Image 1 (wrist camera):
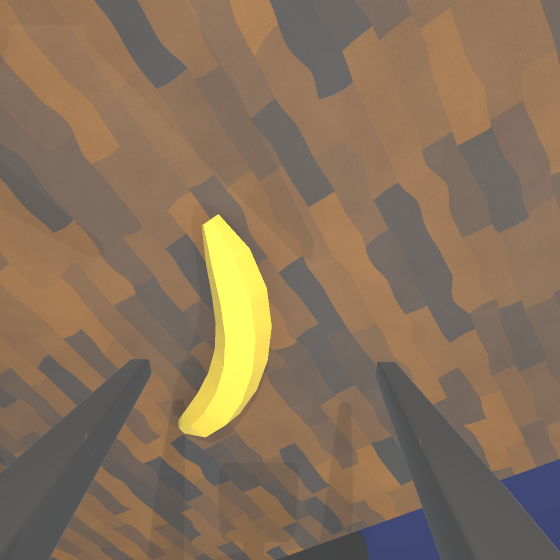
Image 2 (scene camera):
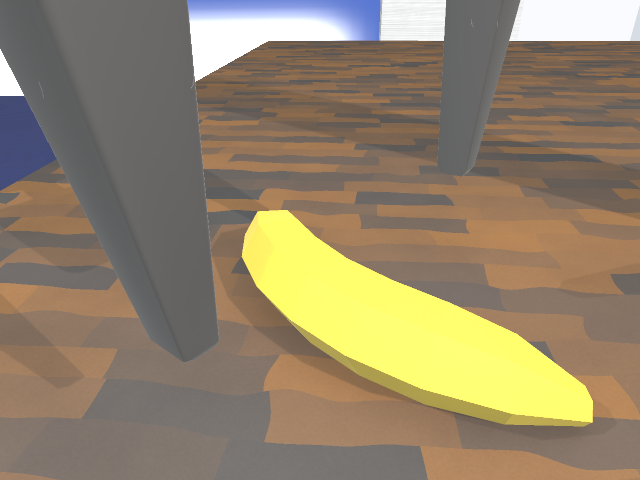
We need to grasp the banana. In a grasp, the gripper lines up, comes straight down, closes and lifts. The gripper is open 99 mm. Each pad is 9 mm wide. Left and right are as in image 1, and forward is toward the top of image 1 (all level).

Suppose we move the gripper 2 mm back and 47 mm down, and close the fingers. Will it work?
Yes

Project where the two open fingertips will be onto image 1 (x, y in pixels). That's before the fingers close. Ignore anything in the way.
(182, 317) and (353, 319)

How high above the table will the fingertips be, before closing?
6 mm
